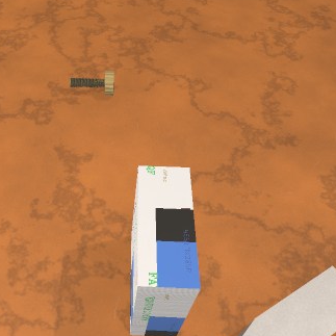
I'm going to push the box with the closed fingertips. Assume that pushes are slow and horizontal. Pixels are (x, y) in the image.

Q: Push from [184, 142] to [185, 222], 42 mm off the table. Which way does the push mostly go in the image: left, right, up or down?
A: down

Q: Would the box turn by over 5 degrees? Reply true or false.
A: true
